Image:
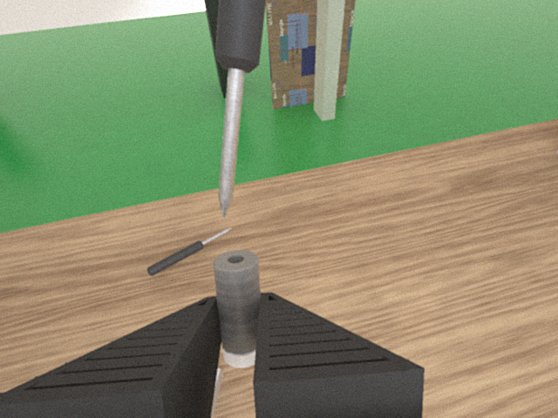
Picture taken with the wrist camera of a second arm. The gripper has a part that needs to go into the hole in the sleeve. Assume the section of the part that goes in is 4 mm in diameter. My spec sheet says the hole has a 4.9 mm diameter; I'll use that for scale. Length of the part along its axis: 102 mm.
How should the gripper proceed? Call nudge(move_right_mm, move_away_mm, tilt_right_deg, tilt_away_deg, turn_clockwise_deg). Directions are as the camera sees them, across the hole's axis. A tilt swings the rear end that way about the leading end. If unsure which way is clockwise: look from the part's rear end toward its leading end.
nudge(2.3, -2.4, -10, 0, 0)
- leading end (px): (223, 217)
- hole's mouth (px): (235, 259)
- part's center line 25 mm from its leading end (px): (231, 126)
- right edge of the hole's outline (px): (244, 258)
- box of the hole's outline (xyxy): [227, 255, 244, 263]
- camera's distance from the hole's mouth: 9.0 cm
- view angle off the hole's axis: 63°
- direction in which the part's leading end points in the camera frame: [-0.13, 0.95, 0.28]
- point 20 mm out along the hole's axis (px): (229, 191)
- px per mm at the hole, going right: 3.5
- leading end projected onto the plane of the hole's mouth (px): (227, 256)
